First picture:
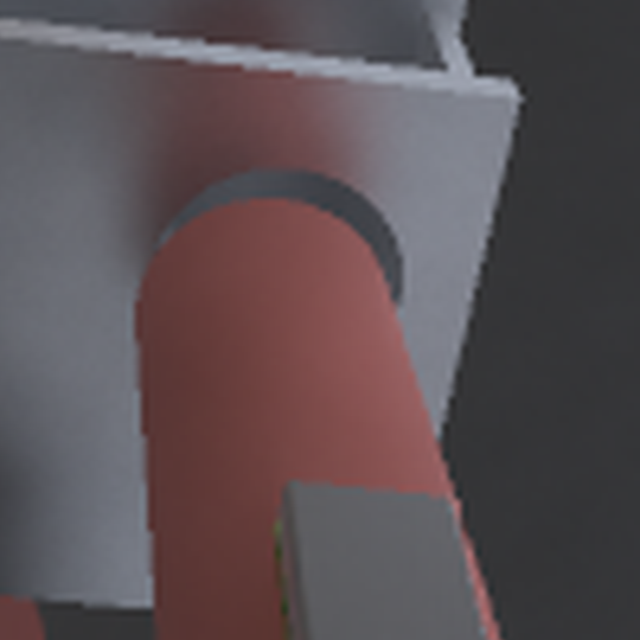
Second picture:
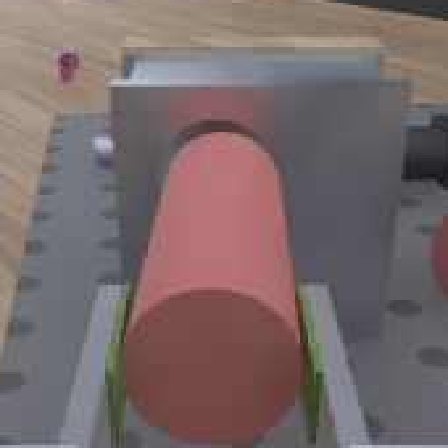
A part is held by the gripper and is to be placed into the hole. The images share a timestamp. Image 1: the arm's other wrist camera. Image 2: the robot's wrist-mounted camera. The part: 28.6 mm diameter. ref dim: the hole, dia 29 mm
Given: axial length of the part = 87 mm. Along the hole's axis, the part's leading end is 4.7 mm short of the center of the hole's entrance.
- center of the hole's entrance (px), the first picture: (276, 285)
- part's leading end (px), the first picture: (262, 316)
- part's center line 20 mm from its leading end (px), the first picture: (278, 403)
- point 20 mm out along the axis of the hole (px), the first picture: (289, 373)
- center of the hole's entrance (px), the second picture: (215, 176)
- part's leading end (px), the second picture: (222, 189)
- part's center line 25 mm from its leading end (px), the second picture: (220, 225)
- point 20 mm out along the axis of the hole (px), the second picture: (216, 205)
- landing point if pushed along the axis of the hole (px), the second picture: (222, 183)
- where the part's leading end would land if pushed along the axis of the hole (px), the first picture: (259, 296)
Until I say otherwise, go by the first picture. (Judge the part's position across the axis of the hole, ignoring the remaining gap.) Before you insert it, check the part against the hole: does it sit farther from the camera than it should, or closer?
Farther
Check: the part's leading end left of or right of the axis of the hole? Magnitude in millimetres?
2.1 mm left
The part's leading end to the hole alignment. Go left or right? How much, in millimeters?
2.1 mm right
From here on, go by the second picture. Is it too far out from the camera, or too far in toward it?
Too far out from the camera, 1.7 mm.
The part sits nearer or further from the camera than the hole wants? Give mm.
Further, 1.7 mm.
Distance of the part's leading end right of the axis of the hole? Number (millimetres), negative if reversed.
1.6
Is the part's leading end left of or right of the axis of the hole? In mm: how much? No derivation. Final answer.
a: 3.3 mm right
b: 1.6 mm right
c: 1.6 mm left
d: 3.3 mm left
b
